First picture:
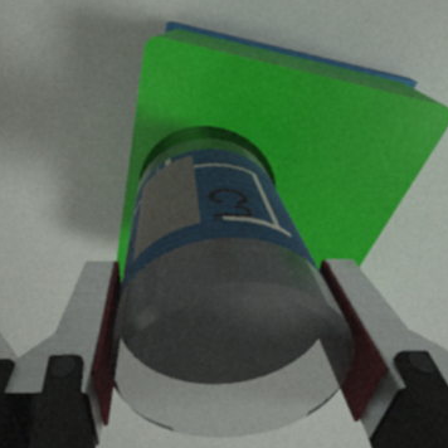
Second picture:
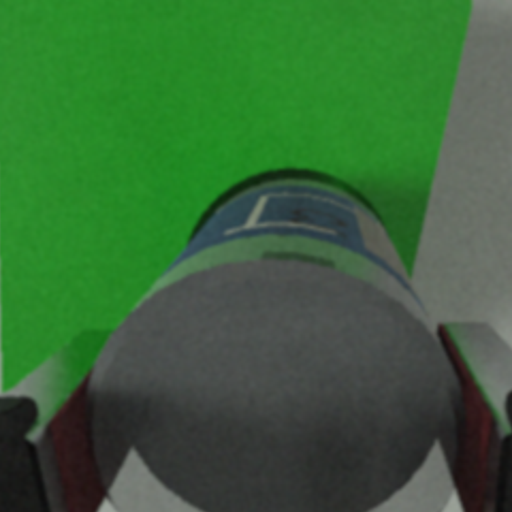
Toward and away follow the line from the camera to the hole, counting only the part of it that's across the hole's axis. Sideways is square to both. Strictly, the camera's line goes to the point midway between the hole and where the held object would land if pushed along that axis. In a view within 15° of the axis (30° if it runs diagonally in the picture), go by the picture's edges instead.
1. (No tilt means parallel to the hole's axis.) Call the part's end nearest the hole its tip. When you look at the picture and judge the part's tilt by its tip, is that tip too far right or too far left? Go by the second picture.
The tip is too far right.
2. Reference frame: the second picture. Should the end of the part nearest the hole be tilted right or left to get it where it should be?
left
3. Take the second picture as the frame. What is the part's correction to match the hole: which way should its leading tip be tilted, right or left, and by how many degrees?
Left, 10 degrees
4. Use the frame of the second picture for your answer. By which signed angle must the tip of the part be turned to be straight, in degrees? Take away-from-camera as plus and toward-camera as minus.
-6°
